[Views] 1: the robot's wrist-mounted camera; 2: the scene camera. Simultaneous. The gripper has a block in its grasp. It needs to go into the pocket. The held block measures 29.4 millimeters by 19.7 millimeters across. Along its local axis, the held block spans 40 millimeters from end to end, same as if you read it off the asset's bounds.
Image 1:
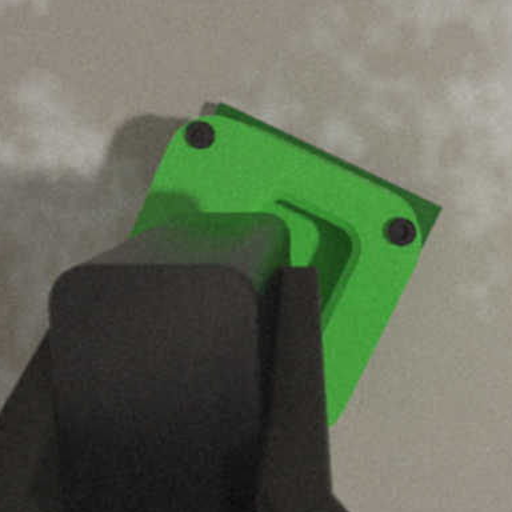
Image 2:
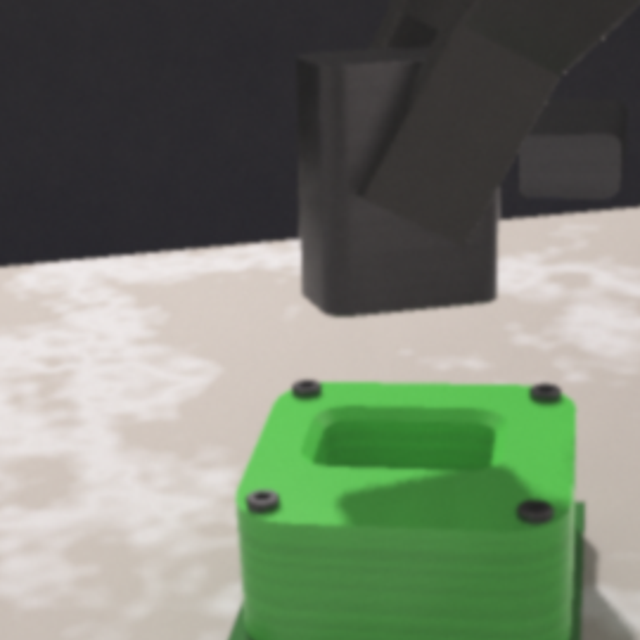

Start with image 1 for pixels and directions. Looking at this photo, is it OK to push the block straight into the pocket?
Not yet. Swing the block's back end 6 degrees left and 3 degrees up in the image, pivoting on its leading end. Turn it 25 degrees clockwise, as seen from its back end. Shift the block 3 mm right and 1 mm down in the image. Then guide it straight in.
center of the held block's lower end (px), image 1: (229, 303)
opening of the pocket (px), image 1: (280, 282)
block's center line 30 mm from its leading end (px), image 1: (183, 375)
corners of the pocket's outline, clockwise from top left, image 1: (265, 192), (359, 237), (295, 370), (205, 325)
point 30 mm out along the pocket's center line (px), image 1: (243, 316)
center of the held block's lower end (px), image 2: (397, 296)
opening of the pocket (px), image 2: (404, 436)
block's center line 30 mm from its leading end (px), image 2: (396, 115)
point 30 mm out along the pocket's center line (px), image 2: (399, 275)
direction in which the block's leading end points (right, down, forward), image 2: [0.06, 0.95, 0.31]
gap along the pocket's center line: 27 mm
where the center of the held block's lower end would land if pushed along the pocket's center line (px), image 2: (402, 444)
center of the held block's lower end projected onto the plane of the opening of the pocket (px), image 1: (266, 275)

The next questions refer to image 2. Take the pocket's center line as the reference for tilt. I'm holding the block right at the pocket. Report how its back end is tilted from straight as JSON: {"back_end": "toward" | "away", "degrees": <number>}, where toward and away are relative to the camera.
{"back_end": "away", "degrees": 7}

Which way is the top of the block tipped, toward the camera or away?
away
